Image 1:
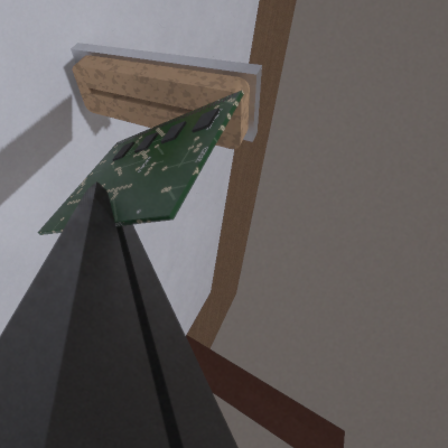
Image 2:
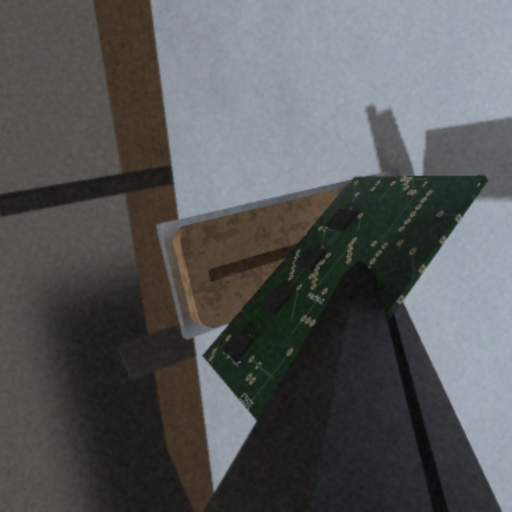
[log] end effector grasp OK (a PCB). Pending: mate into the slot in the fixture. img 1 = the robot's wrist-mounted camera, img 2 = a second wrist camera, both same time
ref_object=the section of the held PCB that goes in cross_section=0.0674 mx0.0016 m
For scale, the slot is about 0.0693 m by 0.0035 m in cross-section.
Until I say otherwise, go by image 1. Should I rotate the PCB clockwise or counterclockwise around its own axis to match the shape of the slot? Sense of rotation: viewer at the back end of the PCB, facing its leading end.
clockwise
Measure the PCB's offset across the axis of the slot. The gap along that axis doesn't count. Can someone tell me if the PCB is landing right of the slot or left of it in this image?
It's landing right of it.
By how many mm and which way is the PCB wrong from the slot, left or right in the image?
11.5 mm right
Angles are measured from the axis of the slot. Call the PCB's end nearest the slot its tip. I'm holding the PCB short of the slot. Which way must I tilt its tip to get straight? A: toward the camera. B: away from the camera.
A
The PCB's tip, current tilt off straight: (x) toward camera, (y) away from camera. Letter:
y
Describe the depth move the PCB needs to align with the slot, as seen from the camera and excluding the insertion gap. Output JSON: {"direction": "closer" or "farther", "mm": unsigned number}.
{"direction": "farther", "mm": 9.2}
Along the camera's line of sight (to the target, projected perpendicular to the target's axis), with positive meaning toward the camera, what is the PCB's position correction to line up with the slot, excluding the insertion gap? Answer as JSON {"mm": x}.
{"mm": -9.2}
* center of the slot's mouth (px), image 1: (149, 103)
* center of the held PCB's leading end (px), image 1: (169, 122)
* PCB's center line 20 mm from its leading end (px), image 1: (146, 151)
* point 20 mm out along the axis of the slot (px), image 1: (126, 133)
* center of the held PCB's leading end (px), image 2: (286, 260)
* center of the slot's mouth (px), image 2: (314, 243)
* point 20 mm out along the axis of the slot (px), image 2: (345, 241)
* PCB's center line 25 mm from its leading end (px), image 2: (324, 273)
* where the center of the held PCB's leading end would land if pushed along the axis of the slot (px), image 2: (274, 260)
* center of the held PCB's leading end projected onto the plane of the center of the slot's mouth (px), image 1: (179, 108)
